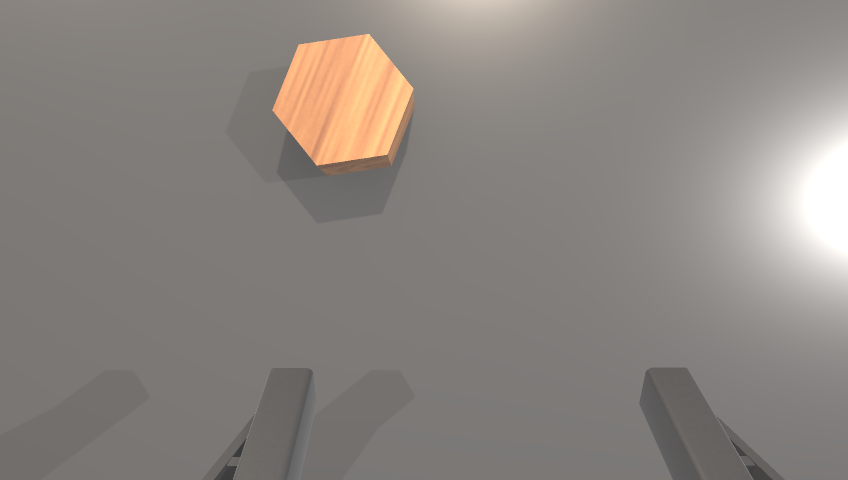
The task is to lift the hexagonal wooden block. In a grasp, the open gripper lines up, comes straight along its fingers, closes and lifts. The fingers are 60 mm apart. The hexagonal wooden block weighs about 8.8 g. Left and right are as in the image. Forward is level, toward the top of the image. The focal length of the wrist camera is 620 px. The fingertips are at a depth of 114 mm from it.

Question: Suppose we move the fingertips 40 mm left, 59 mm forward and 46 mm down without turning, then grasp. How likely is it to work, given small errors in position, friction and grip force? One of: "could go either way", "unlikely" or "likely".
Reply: could go either way
